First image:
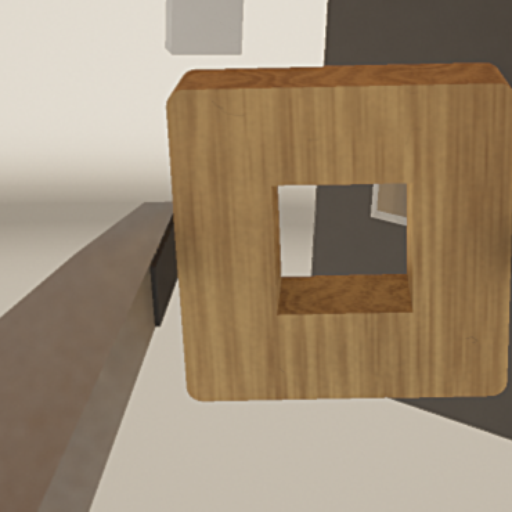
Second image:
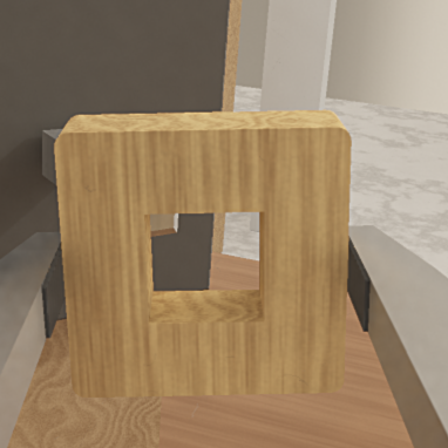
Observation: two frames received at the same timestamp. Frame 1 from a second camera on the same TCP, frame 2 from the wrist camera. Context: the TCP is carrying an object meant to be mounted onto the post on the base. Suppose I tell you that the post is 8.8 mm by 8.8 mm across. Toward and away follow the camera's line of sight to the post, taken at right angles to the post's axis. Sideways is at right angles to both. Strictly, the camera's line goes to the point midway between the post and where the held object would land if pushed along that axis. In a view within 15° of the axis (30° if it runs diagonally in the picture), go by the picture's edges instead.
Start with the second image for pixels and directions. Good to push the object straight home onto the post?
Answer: Not yet. Tilt the object's back end 16.4° up in the image and 27.7° farther from the camera, pivoting on its leading end. Turn it 4.3° clockwise, as seen from its back end. Then guide it straight on.

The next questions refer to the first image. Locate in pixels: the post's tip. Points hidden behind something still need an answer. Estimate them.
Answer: [394, 196]

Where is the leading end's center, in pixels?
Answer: [343, 216]

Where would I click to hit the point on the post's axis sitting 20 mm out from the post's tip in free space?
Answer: [315, 232]

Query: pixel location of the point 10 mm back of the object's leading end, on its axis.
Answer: [343, 245]

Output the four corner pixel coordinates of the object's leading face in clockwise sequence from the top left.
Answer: [179, 68], [500, 61], [493, 351], [199, 357]

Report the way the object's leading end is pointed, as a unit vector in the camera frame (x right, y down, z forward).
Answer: [0.00, -0.31, 0.95]

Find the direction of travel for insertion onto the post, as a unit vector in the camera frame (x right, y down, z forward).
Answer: [0.52, -0.20, 0.83]

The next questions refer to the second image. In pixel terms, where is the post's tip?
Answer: [160, 214]

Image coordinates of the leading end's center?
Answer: [205, 240]

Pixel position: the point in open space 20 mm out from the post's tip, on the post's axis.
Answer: [228, 259]

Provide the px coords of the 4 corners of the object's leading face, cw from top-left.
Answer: [65, 114], [338, 109], [332, 355], [82, 360]

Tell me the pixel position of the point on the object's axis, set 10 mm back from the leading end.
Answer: [205, 264]

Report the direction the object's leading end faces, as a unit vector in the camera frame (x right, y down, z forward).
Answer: [0.00, -0.31, 0.95]

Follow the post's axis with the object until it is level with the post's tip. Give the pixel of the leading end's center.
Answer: [164, 214]

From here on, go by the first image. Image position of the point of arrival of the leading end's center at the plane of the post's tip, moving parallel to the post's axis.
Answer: [389, 195]

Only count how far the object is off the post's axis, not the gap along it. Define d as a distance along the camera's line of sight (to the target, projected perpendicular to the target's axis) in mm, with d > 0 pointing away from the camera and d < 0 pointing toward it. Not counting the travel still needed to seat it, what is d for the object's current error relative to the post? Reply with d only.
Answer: 0.6

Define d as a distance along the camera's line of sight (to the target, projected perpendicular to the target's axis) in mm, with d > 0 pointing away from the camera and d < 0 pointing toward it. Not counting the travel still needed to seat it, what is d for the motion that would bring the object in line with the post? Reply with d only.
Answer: -0.6
